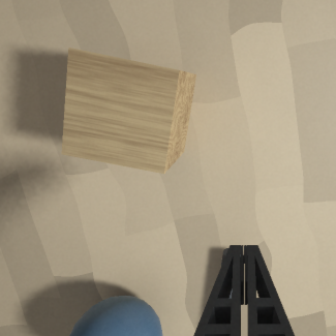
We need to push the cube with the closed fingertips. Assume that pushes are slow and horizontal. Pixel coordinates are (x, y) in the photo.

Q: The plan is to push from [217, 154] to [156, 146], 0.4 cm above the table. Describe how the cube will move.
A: It slides, and turns clockwise by about 30° (seen from above).
